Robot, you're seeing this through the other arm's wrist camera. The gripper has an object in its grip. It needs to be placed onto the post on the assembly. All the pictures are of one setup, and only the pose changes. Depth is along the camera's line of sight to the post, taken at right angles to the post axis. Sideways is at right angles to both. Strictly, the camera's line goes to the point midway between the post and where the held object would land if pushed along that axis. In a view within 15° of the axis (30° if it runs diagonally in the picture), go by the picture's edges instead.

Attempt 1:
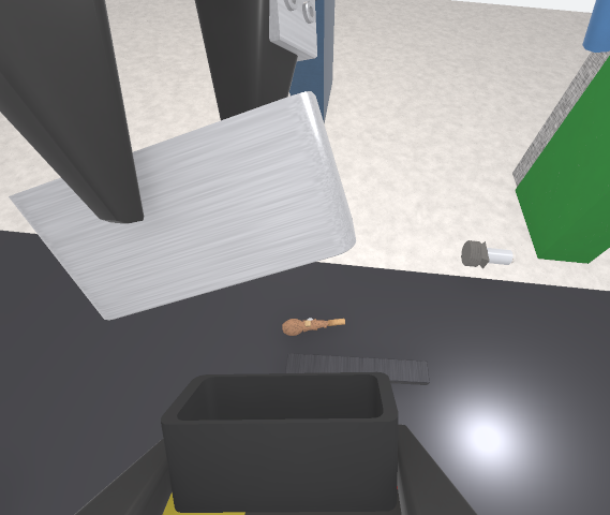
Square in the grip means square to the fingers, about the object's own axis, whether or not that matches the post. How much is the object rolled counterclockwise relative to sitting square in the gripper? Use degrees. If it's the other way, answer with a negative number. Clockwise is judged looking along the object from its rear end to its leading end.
23
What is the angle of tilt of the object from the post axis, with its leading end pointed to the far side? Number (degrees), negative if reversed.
9
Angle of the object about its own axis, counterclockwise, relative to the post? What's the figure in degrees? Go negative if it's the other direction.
-1
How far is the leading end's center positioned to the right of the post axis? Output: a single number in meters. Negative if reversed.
-0.0092
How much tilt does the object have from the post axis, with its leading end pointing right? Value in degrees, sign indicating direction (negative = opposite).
19
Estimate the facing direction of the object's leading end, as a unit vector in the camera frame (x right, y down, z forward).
[0.29, 0.86, 0.42]

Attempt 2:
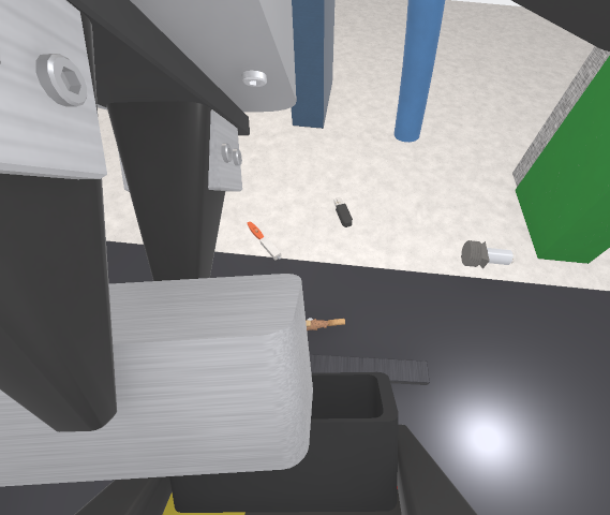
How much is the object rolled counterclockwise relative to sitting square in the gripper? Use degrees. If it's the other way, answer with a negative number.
0
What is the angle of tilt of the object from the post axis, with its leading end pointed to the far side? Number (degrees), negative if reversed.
8
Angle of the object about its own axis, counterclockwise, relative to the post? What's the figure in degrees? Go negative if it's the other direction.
2
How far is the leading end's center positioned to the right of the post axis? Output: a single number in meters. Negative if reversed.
-0.0246
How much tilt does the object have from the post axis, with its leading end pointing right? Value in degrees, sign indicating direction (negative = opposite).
5
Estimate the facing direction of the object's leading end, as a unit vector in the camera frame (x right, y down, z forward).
[0.05, 0.93, 0.35]

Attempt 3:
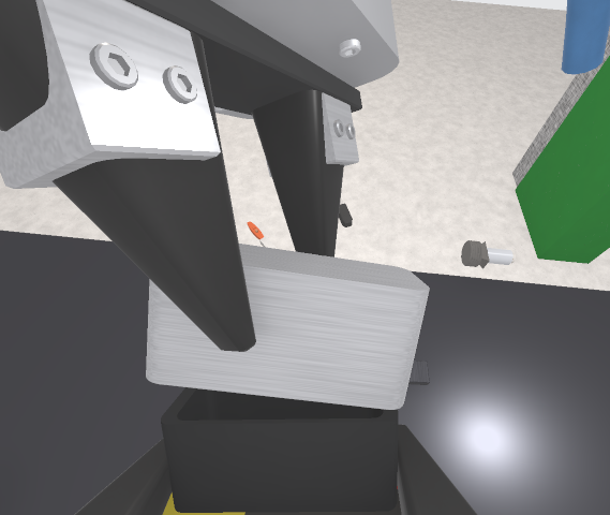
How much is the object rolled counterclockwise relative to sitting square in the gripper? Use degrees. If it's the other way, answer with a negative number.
27
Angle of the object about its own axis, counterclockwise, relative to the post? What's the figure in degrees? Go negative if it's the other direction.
3
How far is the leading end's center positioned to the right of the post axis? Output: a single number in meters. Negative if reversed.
0.0001
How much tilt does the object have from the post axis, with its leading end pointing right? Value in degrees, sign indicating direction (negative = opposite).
-10
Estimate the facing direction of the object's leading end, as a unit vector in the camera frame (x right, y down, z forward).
[-0.16, 0.97, 0.19]

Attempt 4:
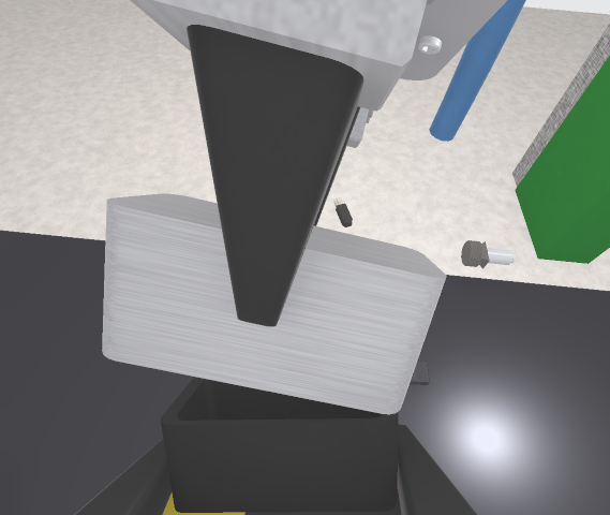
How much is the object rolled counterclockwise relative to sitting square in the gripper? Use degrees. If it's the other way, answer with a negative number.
0
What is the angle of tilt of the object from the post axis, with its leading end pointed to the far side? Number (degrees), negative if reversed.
7
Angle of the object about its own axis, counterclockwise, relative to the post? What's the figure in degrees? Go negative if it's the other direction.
1
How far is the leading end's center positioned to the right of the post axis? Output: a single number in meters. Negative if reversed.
-0.0036
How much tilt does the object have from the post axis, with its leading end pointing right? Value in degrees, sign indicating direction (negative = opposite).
-13
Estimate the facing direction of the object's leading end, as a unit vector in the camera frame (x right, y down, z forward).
[-0.23, 0.94, 0.26]

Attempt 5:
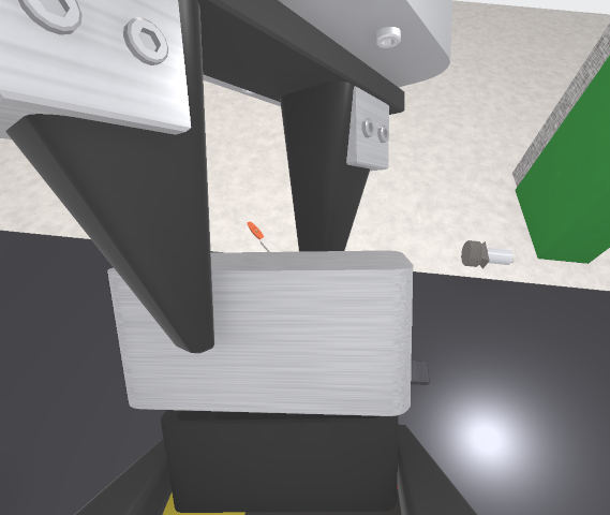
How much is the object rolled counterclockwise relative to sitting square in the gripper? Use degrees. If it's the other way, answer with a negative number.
31
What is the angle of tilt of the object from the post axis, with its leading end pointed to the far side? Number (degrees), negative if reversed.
-1
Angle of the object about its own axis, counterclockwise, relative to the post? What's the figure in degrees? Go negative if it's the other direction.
-4
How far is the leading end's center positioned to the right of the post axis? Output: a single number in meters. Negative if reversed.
-0.0018
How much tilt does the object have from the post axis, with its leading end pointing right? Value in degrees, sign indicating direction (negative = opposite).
0
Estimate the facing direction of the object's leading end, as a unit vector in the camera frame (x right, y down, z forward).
[0.02, 0.98, 0.18]

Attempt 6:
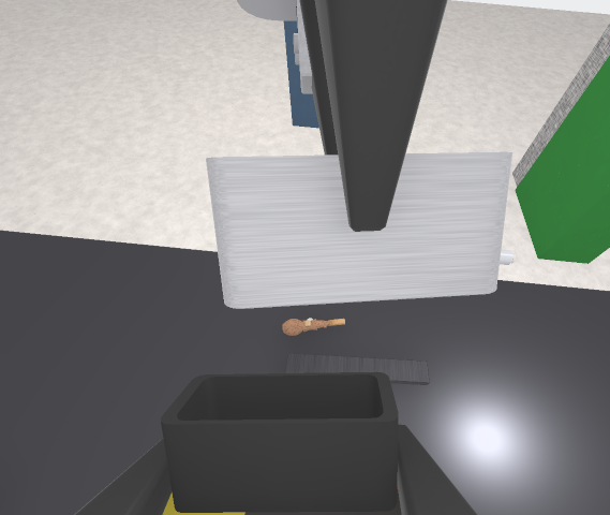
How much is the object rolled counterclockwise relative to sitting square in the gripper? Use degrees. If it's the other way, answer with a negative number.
0
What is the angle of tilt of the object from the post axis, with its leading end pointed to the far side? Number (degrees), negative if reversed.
4
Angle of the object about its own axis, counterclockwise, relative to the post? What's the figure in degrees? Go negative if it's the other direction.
6
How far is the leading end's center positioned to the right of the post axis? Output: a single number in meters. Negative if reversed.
0.0192
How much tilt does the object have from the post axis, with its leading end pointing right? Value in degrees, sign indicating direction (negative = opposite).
0
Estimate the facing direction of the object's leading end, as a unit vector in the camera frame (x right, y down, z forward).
[0.02, 0.97, 0.26]

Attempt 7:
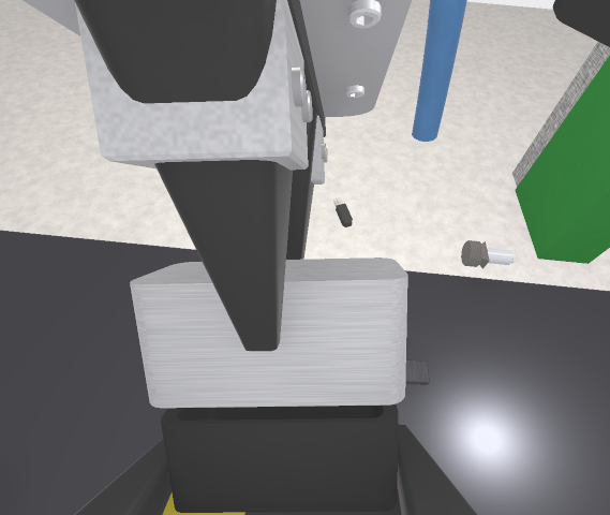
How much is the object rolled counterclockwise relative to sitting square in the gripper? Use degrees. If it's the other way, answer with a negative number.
0
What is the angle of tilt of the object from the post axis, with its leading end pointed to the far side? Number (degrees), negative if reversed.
0
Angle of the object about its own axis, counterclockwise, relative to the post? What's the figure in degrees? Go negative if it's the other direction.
0
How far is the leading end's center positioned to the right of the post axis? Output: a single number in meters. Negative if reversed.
0.0000
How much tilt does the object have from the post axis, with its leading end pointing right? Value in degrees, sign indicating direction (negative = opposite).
0
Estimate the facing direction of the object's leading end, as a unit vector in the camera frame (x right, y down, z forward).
[0.02, 0.98, 0.20]

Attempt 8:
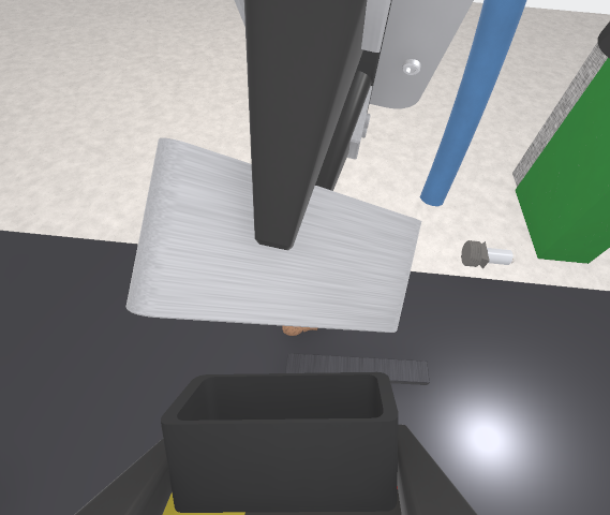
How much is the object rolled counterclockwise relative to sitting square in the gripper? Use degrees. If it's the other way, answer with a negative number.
30
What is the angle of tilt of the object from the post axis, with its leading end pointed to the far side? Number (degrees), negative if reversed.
-6
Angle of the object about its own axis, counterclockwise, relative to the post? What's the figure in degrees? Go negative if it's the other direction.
30
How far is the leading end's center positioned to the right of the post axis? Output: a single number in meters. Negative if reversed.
-0.0002
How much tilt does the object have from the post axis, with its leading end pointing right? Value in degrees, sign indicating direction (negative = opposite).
-15
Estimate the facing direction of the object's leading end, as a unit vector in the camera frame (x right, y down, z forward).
[-0.21, 0.98, 0.04]
